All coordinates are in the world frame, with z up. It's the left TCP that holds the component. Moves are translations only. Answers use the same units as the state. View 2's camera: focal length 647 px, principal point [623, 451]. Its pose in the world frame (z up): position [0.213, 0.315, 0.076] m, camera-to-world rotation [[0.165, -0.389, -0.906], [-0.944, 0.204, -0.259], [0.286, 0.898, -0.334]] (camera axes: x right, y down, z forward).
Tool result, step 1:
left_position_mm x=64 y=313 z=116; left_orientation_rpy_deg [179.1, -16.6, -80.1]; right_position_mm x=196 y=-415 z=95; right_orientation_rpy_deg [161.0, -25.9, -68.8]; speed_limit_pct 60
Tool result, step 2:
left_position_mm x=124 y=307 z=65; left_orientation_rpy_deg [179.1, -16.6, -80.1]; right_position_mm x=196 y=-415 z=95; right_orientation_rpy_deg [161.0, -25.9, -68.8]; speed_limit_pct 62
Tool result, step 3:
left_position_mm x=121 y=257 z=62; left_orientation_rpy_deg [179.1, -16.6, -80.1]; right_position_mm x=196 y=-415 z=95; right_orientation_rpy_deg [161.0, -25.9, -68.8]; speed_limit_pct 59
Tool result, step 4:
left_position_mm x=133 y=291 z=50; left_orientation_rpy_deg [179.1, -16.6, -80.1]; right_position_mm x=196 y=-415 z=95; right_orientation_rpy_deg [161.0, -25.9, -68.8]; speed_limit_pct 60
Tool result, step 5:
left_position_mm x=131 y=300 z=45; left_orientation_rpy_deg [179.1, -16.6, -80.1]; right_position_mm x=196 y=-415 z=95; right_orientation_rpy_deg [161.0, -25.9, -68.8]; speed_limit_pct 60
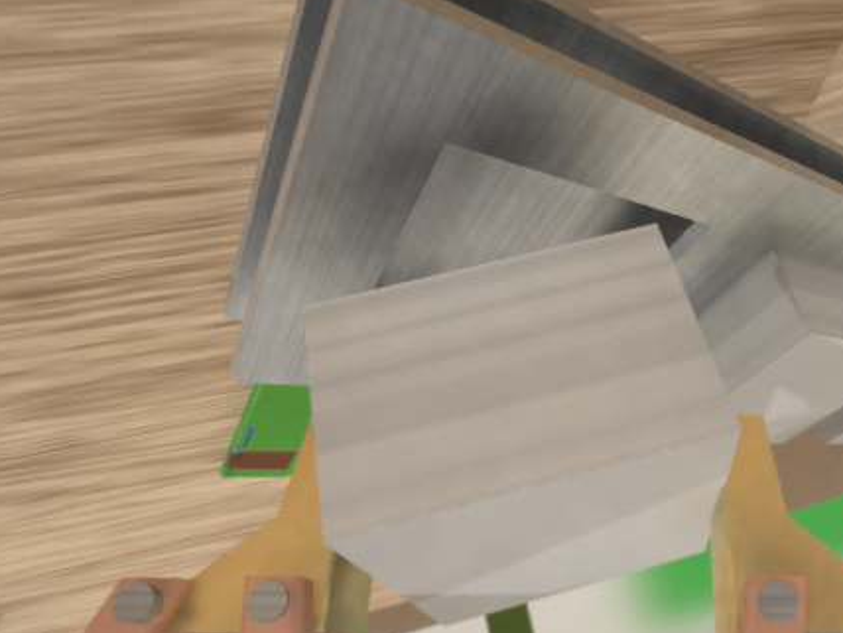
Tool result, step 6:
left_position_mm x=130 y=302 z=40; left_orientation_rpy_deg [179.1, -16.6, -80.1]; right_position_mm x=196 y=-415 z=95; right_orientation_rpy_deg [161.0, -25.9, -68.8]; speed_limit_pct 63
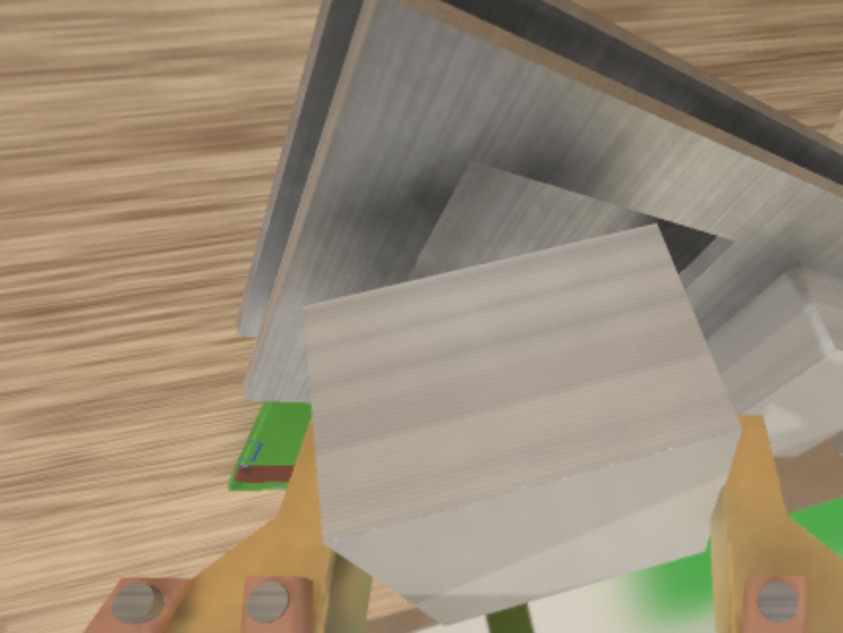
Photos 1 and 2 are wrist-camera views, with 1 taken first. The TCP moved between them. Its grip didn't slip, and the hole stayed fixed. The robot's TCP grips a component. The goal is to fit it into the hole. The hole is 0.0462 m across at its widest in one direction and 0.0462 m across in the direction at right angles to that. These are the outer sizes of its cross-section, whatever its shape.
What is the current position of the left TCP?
x=130 y=302 z=40

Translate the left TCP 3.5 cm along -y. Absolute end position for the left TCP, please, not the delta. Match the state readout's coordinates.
x=130 y=267 z=40

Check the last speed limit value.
63%

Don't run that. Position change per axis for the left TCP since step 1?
x=66 y=-11 z=-76
